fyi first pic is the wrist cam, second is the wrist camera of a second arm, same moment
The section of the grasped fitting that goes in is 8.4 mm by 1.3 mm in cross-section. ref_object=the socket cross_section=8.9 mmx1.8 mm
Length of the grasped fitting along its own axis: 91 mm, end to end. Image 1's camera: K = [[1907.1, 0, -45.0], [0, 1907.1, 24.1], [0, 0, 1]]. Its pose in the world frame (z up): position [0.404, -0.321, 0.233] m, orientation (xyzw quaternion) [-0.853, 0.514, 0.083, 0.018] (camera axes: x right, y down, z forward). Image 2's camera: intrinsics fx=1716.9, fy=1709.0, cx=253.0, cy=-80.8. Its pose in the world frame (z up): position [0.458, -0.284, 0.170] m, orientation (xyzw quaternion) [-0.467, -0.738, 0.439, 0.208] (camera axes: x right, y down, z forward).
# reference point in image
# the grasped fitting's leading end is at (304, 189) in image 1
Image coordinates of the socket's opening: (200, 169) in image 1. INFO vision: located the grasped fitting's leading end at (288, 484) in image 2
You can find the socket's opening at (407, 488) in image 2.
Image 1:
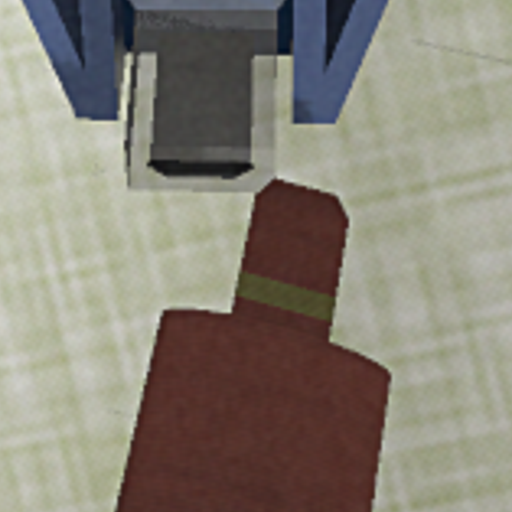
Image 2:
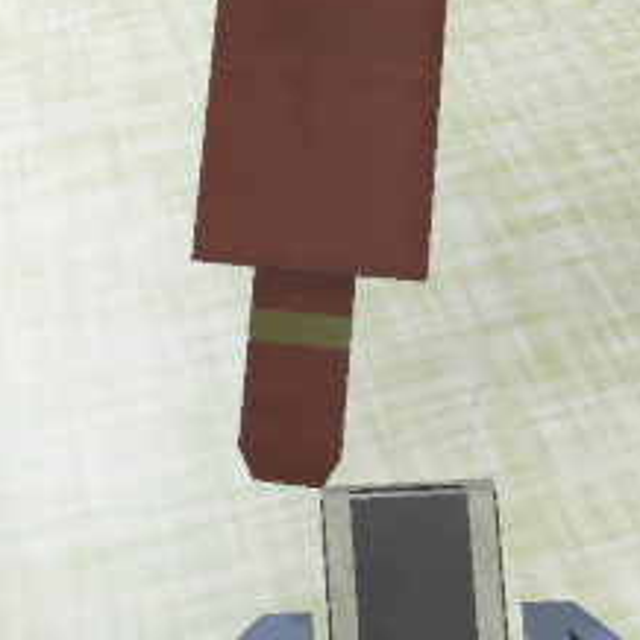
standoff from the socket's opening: 0 mm
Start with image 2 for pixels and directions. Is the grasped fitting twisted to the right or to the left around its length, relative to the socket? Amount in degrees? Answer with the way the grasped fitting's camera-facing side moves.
13° left
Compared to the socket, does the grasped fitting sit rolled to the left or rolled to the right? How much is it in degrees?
13° left
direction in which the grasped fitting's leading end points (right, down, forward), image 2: [-0.09, 0.97, -0.22]
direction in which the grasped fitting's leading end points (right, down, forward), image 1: [0.26, -0.74, 0.62]
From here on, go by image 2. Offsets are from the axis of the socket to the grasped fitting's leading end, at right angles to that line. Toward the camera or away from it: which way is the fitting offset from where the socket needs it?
Away
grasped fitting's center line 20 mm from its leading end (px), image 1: (268, 382)
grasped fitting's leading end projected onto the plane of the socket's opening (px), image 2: (288, 490)
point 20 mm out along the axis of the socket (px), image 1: (191, 354)
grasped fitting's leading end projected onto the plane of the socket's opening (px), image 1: (304, 185)
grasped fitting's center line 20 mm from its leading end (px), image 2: (310, 224)
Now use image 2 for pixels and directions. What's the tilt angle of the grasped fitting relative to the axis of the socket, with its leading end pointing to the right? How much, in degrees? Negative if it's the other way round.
-9
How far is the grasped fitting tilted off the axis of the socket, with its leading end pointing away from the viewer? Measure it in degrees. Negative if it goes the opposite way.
-4
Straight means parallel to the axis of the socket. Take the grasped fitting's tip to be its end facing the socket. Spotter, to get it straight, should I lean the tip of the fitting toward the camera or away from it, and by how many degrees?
Away from the camera, 4°
